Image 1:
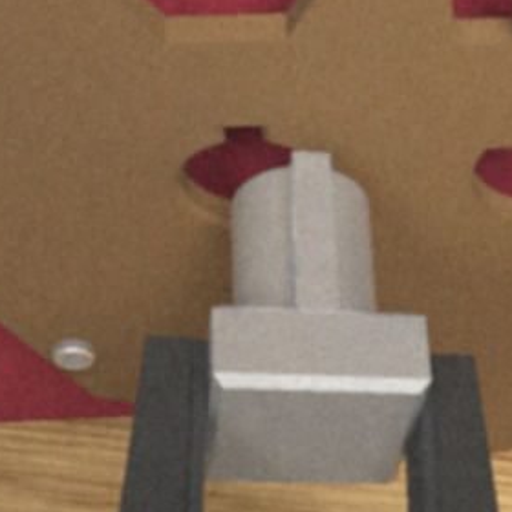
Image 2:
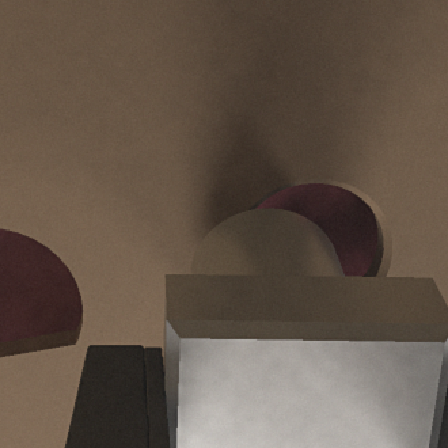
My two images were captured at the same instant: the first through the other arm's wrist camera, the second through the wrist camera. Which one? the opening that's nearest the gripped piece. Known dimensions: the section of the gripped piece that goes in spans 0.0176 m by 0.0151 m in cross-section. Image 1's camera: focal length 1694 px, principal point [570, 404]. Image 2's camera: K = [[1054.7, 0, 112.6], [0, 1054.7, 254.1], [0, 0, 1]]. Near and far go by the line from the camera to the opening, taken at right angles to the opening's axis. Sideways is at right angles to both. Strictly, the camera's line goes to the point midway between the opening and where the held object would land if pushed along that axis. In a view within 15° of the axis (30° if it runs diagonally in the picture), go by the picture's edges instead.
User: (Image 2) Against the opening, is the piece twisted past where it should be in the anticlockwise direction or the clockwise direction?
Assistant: clockwise
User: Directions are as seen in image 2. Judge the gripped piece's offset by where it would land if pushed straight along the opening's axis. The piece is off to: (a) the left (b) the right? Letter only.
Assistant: a
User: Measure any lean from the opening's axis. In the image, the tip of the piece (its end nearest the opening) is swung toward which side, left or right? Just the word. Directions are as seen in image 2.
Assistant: right
